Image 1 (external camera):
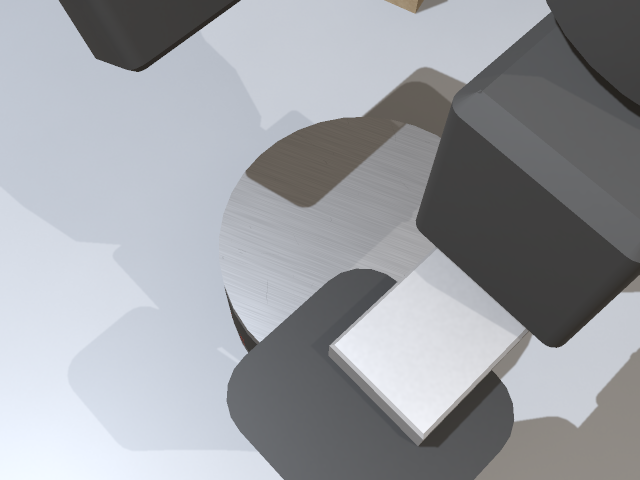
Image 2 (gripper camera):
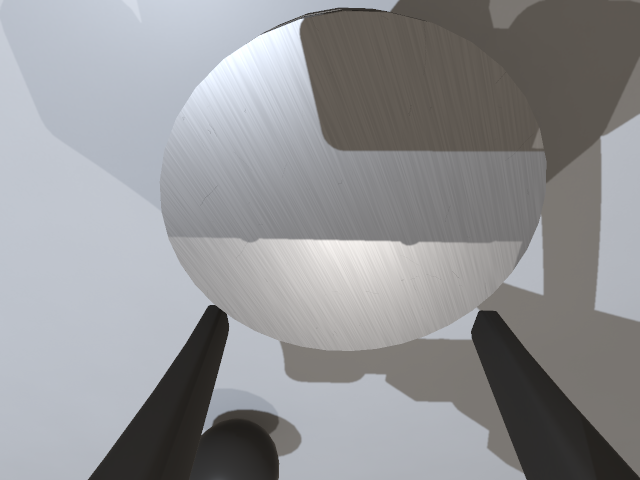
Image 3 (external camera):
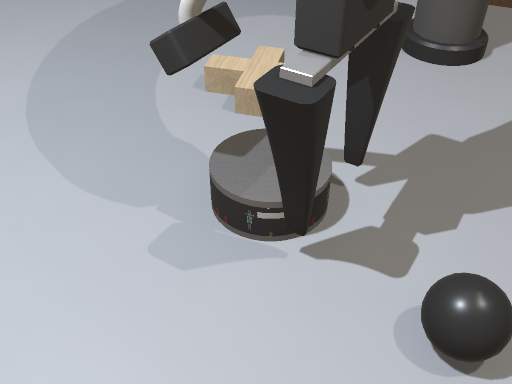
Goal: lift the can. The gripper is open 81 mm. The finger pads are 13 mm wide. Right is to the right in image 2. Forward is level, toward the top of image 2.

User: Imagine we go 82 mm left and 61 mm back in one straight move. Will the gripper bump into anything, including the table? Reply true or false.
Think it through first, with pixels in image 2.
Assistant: Path of the gripper's tip: (350, 319) to (151, 417)
Height above the table: 22 mm to 22 mm
Nothing is in the way.
Answer: false
